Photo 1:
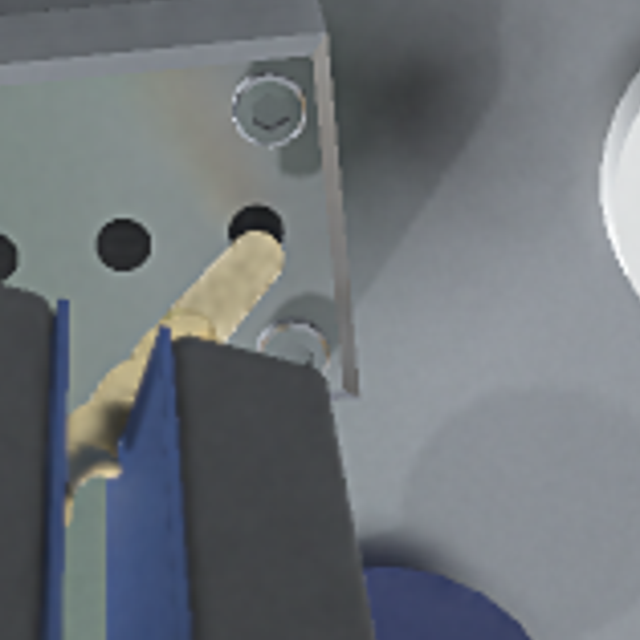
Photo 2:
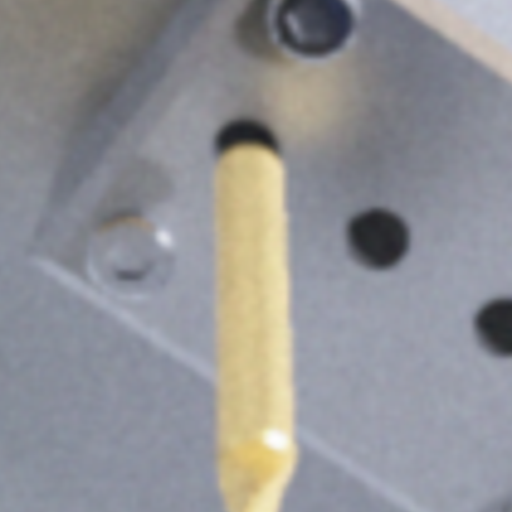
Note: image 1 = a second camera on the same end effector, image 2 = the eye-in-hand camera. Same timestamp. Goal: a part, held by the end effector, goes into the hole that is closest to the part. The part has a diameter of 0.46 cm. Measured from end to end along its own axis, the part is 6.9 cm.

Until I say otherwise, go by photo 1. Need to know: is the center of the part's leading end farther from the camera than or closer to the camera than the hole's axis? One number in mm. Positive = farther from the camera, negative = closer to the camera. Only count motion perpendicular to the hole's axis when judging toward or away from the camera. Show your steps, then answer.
Photo 1: leading end at [257, 257], hole at [256, 231]
Photo 2: leading end at [248, 170], hole at [246, 150]
Let g be the gap along the axis, d the offset away from photo 1's camera, and s the offset to the right in photo 1
s ≈ -0.2 mm
In photo 1 it looks 2.1 mm out along the axis: 0.33 g + 0.94 d = 2.1
In photo 2 it looks 1.3 mm out along the axis: 0.34 g - 0.85 d - 0.4 s = 1.3
Solving: g = 4.9 mm, d = 0.5 mm
Answer: 0.5
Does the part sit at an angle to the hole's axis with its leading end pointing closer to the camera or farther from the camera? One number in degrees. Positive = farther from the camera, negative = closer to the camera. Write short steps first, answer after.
Leading end at [257, 257]
50 mm back along its center line: [126, 406]
If it were straight, that would be at [294, 527]
The difference has a component of 130.2 px closer to the camera
At about 14.7 px/mm, that's 130.2 / 14.7 = 8.9 mm
Its tail end leans asin(8.9 / 50) = 10° that way, so its leading end points farther from the camera
Answer: 10
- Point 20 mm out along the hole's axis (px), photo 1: [268, 318]
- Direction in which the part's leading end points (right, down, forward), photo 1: [0.20, -0.02, 0.98]
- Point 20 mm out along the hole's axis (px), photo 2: [230, 254]
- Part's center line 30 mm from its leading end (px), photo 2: [255, 452]
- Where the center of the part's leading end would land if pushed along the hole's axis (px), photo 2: [252, 146]
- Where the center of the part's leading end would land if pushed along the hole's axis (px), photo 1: [254, 237]
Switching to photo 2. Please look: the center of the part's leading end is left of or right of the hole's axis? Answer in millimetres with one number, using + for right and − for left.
0.4
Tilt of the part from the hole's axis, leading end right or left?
Left
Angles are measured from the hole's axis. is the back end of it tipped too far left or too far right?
right
